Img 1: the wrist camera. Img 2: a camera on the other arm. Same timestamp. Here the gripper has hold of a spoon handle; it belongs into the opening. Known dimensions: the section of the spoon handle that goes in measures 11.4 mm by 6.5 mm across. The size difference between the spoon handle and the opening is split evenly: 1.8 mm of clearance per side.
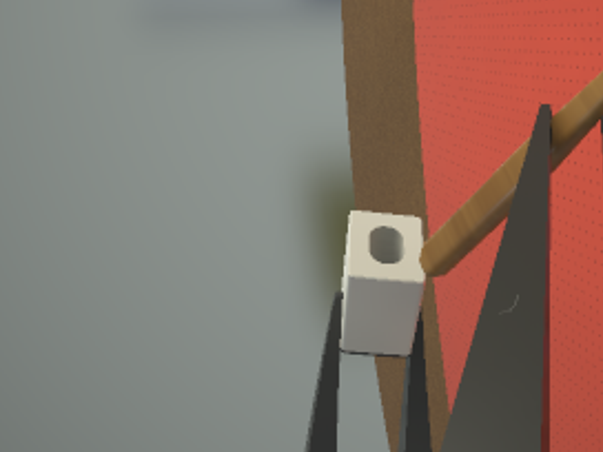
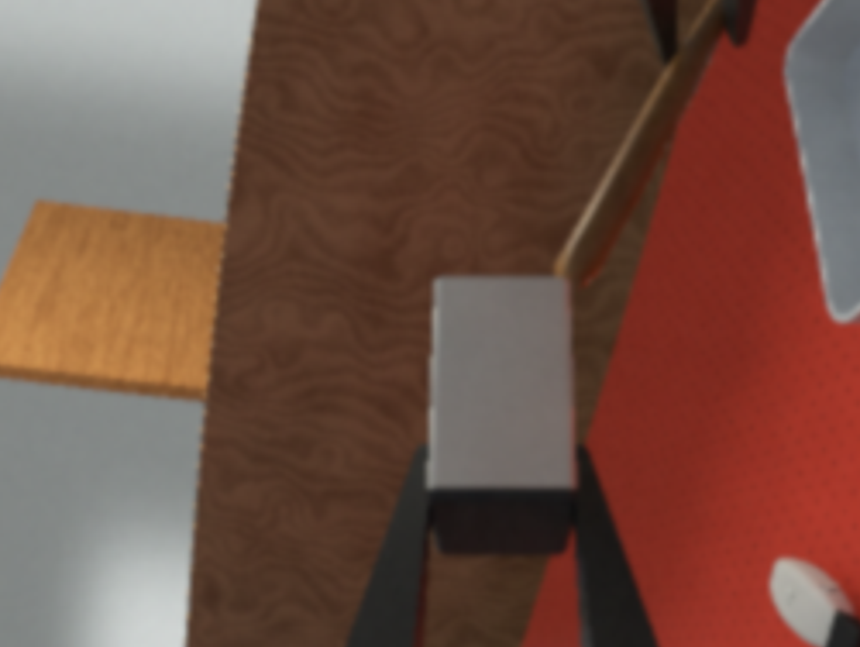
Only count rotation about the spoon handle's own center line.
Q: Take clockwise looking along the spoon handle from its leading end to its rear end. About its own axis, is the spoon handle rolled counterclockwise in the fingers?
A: No

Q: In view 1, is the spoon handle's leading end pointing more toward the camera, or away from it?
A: Away

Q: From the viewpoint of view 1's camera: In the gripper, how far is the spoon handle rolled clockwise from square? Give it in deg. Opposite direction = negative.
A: -34
